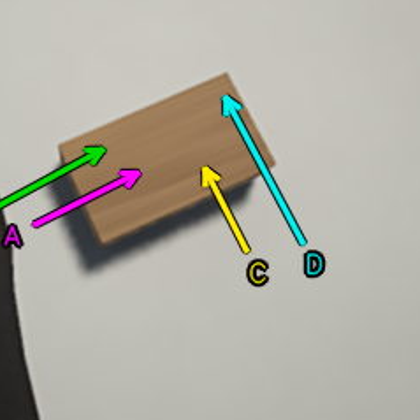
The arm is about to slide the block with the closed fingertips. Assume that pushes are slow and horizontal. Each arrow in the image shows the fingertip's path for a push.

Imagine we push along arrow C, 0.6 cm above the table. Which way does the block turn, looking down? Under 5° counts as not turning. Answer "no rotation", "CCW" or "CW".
CCW
